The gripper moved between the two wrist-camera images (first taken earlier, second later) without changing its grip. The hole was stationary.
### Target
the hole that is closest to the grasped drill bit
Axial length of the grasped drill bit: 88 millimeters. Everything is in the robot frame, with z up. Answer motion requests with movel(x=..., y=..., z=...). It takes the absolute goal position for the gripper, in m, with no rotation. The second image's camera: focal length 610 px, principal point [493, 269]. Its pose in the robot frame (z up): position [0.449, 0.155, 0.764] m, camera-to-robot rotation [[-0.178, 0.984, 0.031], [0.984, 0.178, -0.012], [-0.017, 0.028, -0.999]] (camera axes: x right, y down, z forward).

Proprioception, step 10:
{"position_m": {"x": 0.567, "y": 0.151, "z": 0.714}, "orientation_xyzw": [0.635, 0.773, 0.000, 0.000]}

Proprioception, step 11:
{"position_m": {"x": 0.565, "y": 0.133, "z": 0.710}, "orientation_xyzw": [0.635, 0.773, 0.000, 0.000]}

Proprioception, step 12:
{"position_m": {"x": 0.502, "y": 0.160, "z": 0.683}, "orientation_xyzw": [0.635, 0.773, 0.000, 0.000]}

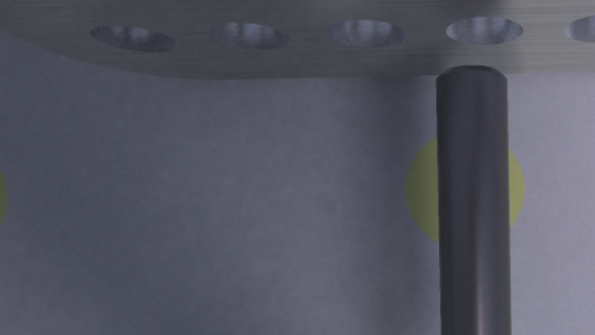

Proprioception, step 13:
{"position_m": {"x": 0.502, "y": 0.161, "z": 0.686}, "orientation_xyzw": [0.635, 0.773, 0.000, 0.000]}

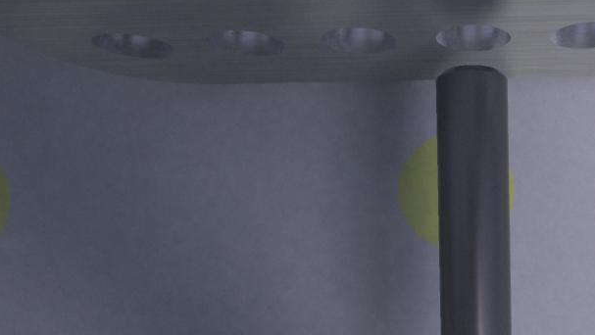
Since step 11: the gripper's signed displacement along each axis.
{"x": -0.063, "y": 0.028, "z": -0.024}
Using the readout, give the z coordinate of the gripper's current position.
0.686 m
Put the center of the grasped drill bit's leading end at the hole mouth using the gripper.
movel(x=0.498, y=0.161, z=0.687)
